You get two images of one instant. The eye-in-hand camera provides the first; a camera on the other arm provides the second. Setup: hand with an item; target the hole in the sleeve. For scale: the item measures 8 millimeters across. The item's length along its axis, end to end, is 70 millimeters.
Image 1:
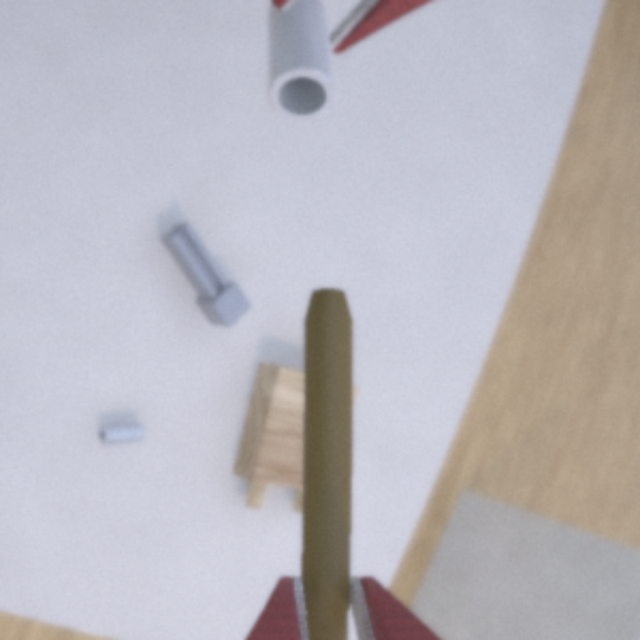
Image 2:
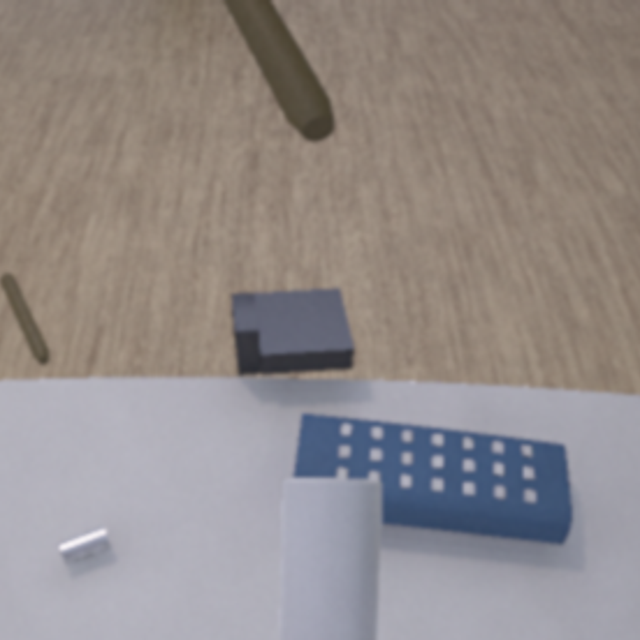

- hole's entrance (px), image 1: [302, 96]
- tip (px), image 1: [328, 292]
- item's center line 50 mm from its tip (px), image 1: [325, 597]
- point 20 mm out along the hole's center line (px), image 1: [305, 153]
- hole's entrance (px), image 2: [332, 480]
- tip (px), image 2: [318, 129]
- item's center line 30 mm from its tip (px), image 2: [261, 26]
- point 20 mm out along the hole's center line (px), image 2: [333, 349]
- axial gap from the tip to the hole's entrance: 56.4 mm
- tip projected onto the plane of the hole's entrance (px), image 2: [320, 479]
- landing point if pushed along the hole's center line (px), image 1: [315, 96]
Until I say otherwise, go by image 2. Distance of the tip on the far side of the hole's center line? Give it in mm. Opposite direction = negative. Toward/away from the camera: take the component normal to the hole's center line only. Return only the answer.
-2.1
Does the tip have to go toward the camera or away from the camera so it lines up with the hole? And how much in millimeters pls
away, 2.1 mm
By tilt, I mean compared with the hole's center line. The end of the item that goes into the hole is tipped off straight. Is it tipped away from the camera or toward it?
toward
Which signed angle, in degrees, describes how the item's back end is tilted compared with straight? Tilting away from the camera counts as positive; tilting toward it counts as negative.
+18°
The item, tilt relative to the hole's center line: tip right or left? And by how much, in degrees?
right, 19°
